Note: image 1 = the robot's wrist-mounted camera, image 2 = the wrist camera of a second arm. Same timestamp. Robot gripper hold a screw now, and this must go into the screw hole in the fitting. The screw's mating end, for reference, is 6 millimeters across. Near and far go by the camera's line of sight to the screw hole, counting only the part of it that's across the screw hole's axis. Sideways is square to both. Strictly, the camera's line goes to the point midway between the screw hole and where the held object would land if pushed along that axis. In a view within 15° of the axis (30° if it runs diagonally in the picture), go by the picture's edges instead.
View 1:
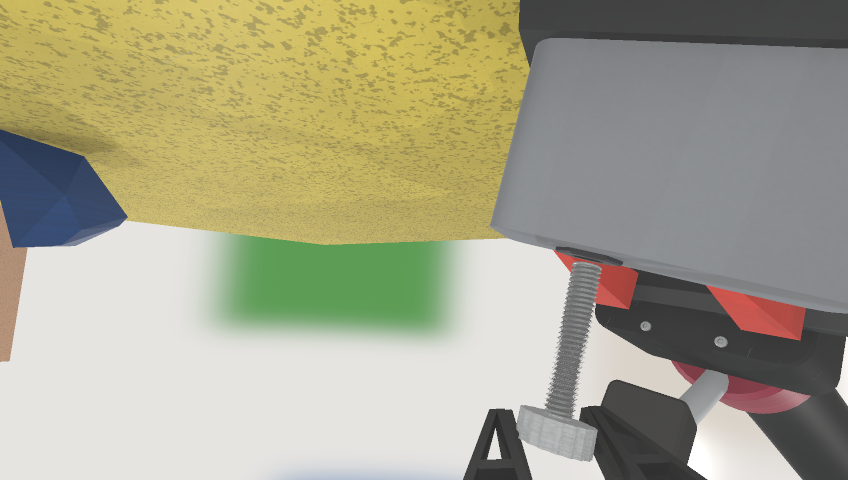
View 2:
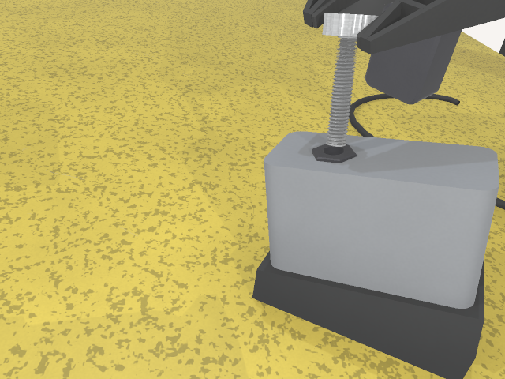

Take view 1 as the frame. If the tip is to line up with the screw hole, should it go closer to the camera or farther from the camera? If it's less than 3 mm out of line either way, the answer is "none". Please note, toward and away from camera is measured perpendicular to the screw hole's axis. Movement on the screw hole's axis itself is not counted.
none
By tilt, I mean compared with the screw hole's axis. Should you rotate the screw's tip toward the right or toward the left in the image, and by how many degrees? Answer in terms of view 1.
Toward the right, 3°
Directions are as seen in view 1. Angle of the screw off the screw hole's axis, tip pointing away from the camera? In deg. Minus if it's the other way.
10
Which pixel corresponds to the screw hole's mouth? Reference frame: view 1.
(587, 258)
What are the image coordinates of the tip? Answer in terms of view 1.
(587, 265)
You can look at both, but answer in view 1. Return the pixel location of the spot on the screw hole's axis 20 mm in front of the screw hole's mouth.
(564, 351)
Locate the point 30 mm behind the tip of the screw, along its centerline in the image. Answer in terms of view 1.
(558, 414)
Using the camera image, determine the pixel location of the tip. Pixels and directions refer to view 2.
(335, 144)
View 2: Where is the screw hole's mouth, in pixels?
(333, 150)
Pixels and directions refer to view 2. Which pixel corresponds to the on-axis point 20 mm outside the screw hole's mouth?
(334, 83)
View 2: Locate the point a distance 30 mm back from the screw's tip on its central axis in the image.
(348, 37)
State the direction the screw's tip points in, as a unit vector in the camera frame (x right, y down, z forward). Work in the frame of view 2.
[-0.05, 0.94, 0.35]
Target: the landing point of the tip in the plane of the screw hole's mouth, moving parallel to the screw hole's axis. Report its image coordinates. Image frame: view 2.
(335, 148)
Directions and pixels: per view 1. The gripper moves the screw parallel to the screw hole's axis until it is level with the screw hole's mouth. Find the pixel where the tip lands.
(588, 258)
